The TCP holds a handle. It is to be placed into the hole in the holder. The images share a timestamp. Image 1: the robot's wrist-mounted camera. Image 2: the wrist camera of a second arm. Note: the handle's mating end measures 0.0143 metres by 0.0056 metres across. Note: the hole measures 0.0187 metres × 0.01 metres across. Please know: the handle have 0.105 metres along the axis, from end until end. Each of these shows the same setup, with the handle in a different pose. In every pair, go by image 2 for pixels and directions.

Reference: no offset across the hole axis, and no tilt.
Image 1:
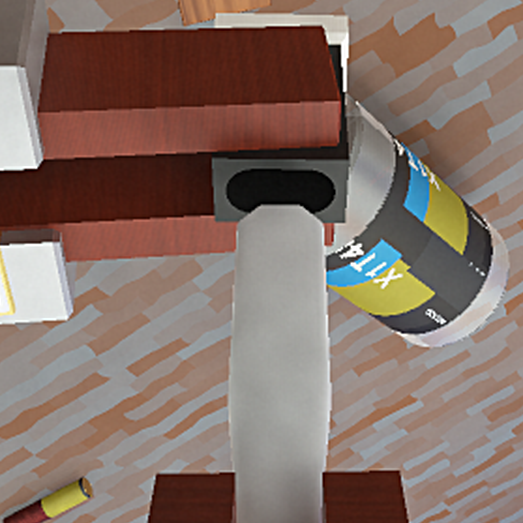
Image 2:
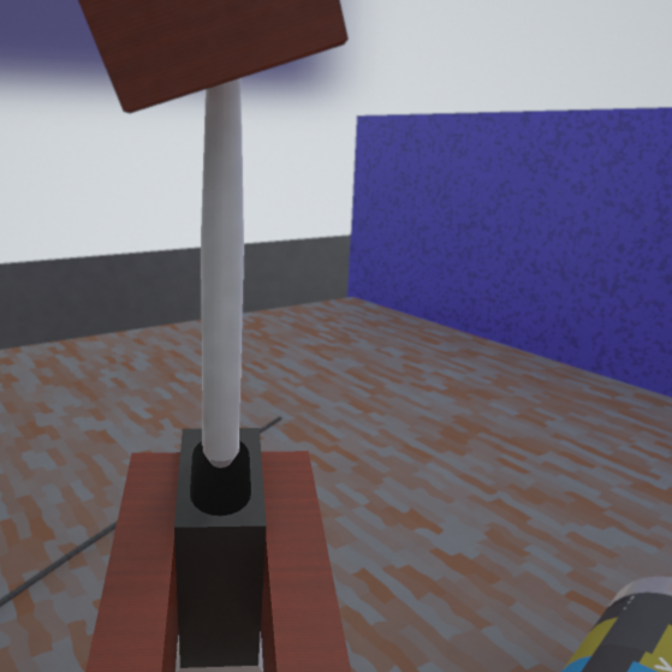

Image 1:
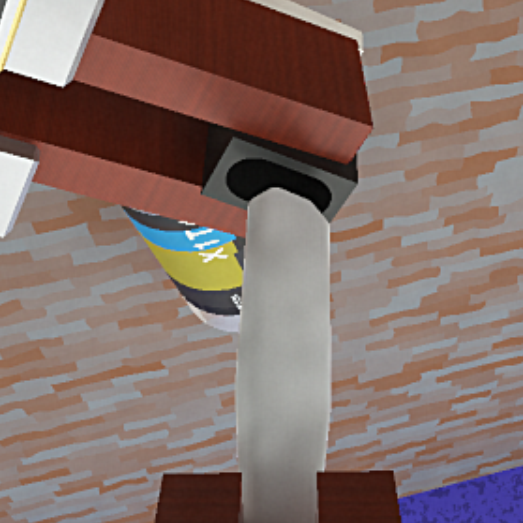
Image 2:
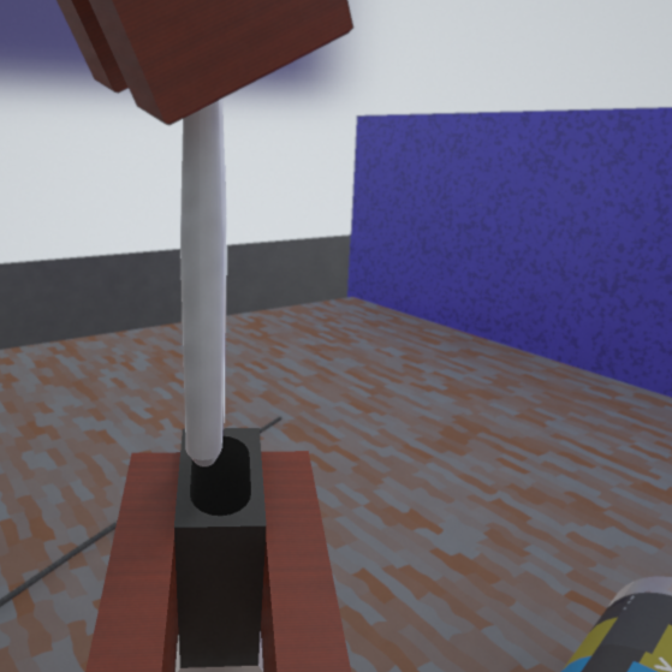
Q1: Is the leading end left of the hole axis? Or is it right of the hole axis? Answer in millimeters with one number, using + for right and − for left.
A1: -2
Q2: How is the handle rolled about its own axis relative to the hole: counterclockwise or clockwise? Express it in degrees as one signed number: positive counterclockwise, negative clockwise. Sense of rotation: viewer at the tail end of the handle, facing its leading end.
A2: -3.4
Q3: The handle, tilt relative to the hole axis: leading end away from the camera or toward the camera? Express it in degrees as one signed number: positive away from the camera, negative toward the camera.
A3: +0.1
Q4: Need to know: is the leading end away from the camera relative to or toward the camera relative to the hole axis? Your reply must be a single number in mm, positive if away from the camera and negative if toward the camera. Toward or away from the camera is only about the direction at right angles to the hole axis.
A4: +1
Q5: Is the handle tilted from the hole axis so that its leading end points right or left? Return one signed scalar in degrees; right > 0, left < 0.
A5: 0.0
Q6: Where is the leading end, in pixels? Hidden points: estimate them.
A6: [206, 447]
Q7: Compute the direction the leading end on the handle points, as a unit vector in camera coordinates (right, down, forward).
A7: [-0.04, 0.87, 0.49]

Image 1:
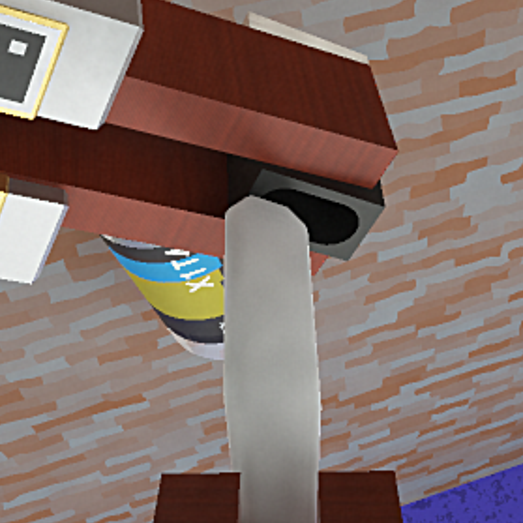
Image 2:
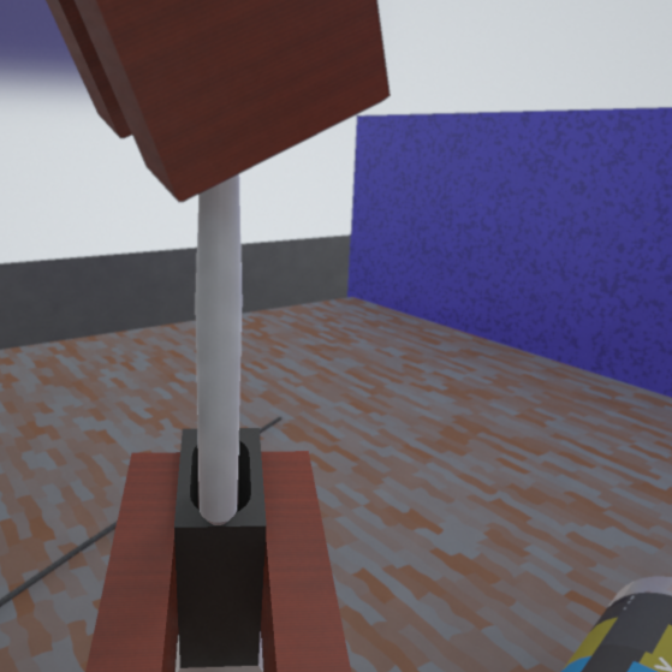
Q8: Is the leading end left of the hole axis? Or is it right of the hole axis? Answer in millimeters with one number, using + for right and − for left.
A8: 0
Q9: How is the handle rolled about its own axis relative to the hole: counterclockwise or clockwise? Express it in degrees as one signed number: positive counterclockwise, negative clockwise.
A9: -0.8
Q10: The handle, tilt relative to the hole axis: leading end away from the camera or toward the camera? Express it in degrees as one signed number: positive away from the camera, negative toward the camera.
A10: +1.5
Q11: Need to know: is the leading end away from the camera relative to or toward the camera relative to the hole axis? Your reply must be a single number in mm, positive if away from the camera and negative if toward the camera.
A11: -8
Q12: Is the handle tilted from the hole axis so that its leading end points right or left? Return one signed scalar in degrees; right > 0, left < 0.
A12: 0.0
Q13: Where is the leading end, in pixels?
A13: [218, 503]
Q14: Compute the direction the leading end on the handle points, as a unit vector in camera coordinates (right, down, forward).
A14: [-0.04, 0.86, 0.51]
